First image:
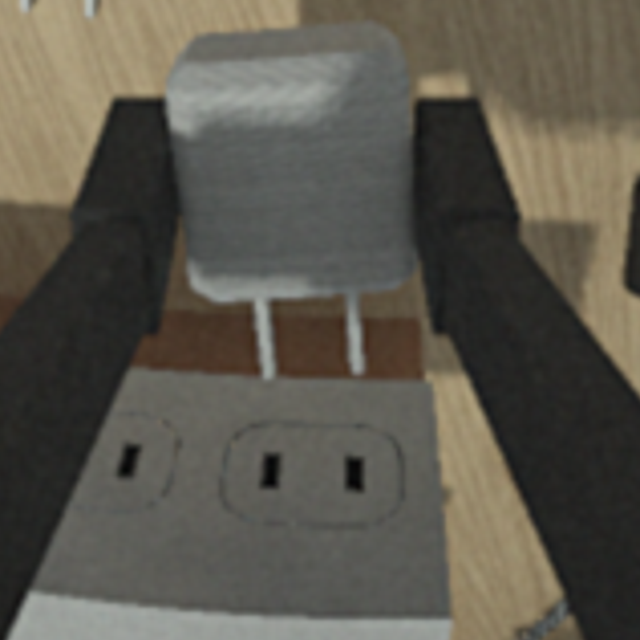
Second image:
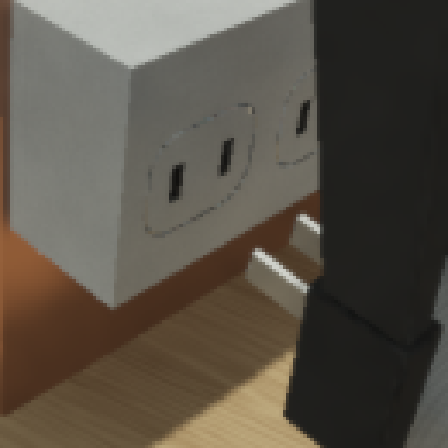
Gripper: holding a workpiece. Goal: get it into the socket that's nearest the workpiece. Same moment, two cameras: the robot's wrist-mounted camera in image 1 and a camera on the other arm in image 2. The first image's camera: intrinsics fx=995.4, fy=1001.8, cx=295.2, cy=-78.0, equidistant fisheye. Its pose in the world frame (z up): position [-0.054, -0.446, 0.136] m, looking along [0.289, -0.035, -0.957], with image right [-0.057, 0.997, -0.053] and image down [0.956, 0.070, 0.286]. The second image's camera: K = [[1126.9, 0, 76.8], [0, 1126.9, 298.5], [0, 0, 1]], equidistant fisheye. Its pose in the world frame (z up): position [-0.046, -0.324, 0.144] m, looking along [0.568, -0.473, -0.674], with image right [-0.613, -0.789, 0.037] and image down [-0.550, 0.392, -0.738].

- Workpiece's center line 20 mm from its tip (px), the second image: (364, 313)

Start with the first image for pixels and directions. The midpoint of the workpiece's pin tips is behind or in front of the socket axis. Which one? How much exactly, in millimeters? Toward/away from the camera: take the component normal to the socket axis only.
5.7 mm behind

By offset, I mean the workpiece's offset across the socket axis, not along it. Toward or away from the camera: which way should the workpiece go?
Toward the camera

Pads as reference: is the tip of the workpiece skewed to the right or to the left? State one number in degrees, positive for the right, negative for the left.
5
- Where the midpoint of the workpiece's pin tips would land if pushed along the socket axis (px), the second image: (199, 195)
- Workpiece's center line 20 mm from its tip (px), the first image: (302, 247)
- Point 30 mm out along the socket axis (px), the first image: (314, 326)
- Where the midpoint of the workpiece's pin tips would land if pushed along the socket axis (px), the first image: (312, 446)

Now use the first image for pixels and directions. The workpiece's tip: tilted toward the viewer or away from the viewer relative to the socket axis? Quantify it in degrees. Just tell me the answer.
8° toward

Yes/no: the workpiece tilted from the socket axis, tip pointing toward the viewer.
Yes

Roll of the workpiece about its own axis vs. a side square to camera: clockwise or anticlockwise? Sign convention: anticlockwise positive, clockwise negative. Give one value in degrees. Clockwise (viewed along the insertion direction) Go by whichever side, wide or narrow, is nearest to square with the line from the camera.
-2
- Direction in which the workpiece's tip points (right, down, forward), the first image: [0.08, 0.99, 0.14]
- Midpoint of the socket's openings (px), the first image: (312, 472)

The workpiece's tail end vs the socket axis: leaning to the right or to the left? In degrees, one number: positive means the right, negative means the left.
-5
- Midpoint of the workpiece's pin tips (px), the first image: (313, 365)

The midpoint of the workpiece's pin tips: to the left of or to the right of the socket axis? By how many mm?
0.2 mm left
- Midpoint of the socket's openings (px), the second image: (201, 170)
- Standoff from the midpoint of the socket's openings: 17.6 mm
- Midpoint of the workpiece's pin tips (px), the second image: (272, 244)
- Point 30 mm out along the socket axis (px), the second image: (332, 257)
